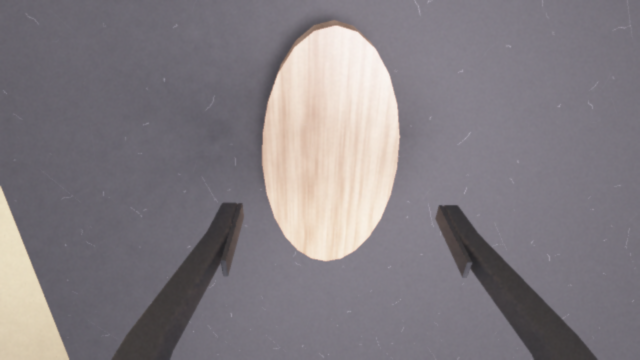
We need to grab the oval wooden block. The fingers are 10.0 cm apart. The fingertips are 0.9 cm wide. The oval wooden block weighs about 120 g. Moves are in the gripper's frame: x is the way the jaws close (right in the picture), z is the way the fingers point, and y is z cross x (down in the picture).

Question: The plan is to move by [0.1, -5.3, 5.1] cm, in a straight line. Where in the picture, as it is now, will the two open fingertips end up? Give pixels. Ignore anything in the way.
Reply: [251, 78] and [430, 81]

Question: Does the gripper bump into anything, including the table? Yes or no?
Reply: No

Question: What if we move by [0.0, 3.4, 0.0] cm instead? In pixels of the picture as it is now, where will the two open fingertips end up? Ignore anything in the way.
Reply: [249, 257] and [424, 259]

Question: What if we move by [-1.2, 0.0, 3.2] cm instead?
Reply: [232, 176] and [401, 178]

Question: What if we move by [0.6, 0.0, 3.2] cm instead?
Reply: [263, 177] and [431, 179]

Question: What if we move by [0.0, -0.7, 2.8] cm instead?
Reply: [250, 170] and [424, 172]
